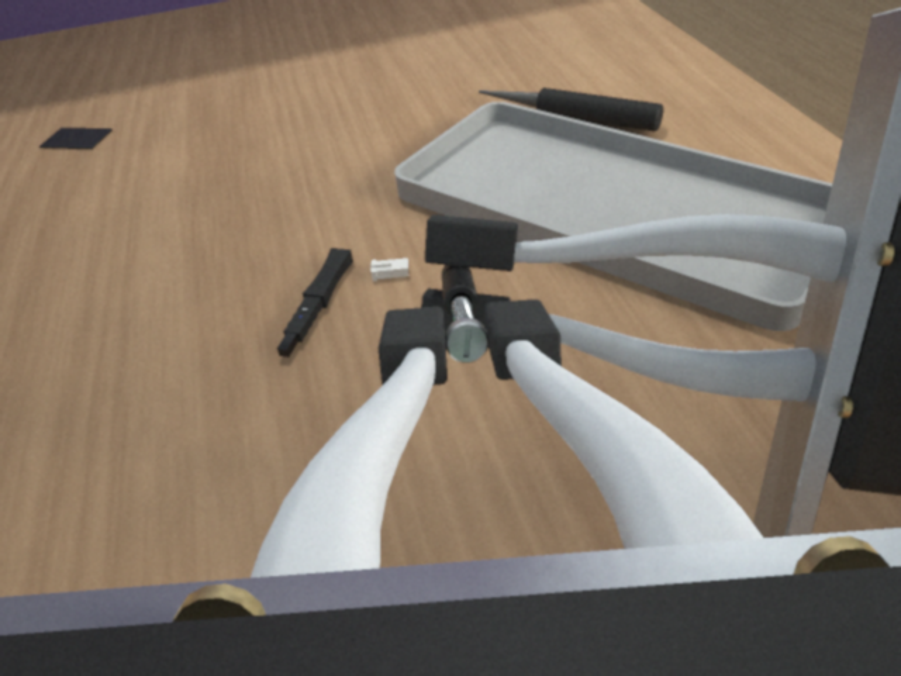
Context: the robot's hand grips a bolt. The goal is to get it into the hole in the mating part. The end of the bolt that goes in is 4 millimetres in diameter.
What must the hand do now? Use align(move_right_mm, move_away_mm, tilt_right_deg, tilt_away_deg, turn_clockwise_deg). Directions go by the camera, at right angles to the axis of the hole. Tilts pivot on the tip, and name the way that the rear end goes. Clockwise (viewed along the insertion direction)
align(0.2, 0.0, 0, 2, 0)

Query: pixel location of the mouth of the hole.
(461, 302)

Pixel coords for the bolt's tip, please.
(461, 306)

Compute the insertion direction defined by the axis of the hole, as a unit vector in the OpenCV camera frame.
[-0.03, -0.32, 0.95]

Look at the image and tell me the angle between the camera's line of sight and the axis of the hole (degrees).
16°

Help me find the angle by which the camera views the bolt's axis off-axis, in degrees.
14°

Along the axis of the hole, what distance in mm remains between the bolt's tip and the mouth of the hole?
2.9 mm

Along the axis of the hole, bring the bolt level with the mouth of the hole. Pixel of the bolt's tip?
(460, 302)

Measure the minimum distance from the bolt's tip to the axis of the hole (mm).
0.2 mm
